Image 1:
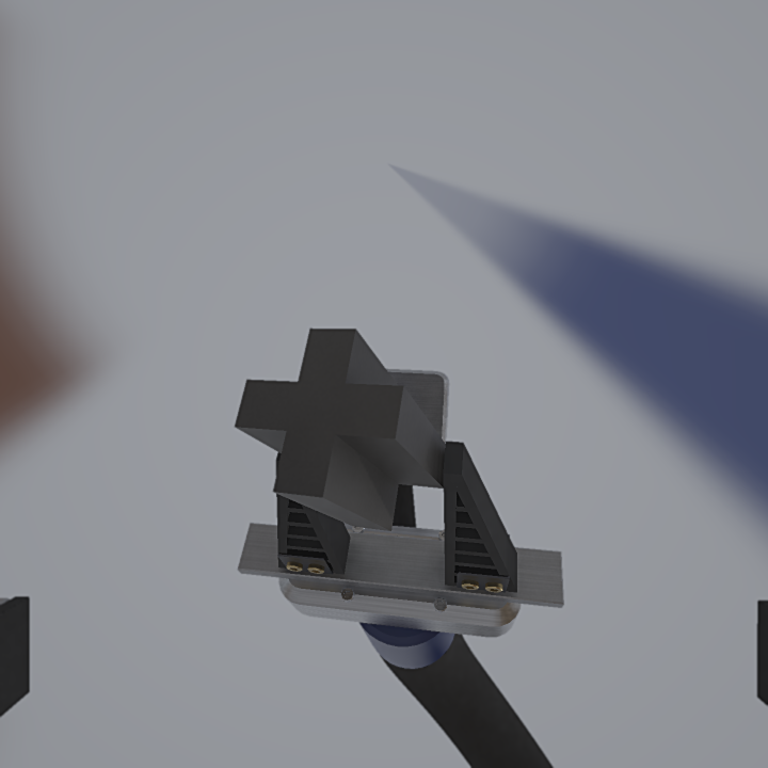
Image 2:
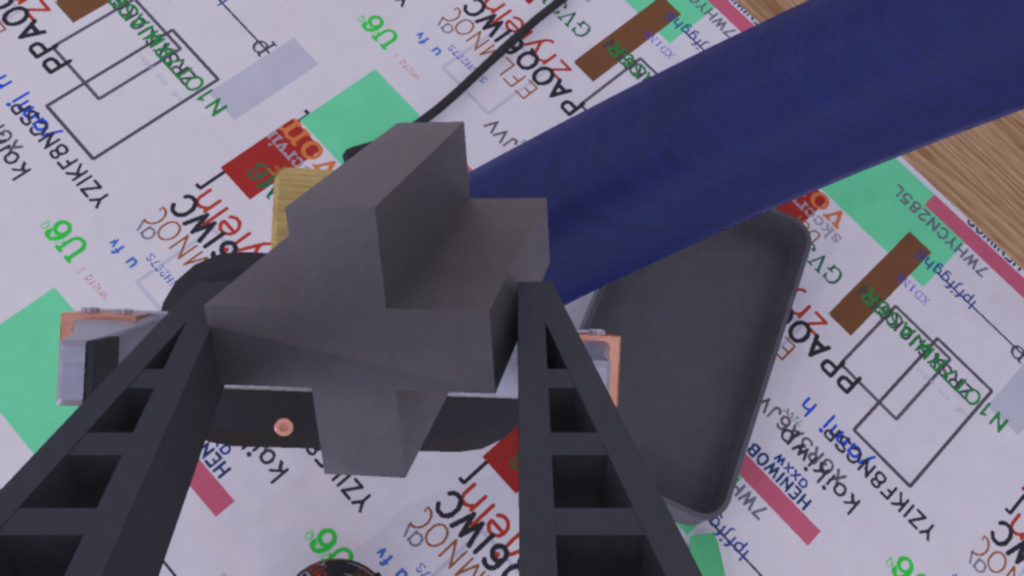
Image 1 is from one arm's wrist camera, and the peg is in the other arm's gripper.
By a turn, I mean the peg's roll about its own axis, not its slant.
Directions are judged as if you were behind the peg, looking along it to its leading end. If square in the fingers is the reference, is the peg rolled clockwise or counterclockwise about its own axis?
counterclockwise

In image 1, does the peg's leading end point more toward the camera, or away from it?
toward

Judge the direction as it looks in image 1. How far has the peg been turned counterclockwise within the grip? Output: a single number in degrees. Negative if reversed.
-3

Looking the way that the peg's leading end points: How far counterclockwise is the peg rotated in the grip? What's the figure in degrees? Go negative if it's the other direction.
3
